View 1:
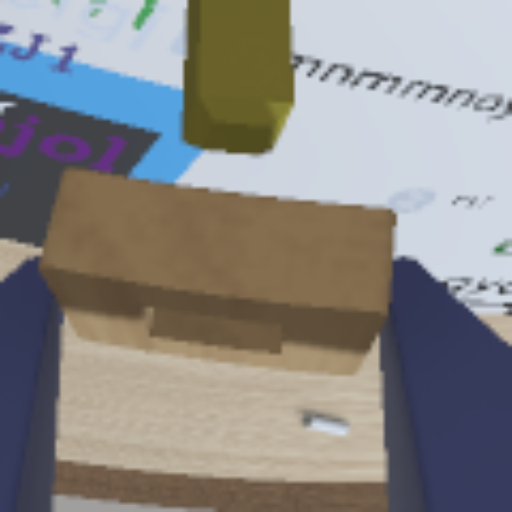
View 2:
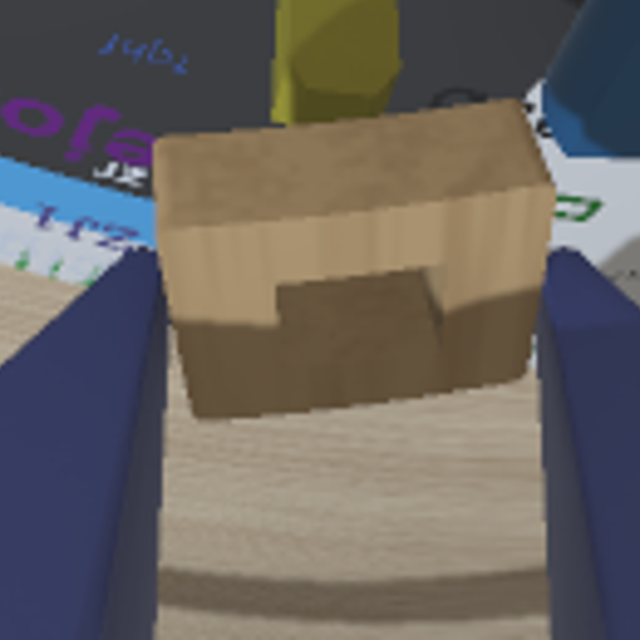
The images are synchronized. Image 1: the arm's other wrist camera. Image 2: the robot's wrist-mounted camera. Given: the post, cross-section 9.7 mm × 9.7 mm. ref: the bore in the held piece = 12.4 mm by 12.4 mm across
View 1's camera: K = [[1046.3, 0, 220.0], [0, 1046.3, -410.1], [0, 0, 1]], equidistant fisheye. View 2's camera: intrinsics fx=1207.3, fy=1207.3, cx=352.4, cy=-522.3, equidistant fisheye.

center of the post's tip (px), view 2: (334, 112)
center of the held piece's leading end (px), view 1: (228, 240)
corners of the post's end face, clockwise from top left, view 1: (213, 121), (272, 127), (258, 155), (202, 149)

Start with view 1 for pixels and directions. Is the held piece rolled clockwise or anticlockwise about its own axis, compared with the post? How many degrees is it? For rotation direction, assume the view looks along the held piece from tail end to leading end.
11° anticlockwise

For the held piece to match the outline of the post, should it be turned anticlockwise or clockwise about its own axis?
clockwise
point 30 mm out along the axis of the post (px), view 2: (334, 423)
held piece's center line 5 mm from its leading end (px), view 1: (220, 289)
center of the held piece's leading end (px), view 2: (343, 230)
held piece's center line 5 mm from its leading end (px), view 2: (352, 277)

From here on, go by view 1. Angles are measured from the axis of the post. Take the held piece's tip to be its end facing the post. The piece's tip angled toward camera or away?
toward
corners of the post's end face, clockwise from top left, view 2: (306, 88), (374, 96), (361, 134), (295, 126)
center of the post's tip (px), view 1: (236, 138)
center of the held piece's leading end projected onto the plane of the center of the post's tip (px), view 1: (229, 135)
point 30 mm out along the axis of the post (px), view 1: (236, 419)

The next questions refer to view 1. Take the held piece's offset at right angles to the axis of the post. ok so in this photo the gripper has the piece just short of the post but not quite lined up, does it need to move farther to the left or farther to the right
farther to the right

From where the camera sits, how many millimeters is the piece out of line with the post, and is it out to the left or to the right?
0.7 mm, to the left

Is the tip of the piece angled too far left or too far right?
Too far right

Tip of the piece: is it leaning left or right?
Right.
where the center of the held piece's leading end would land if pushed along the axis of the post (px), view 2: (342, 116)
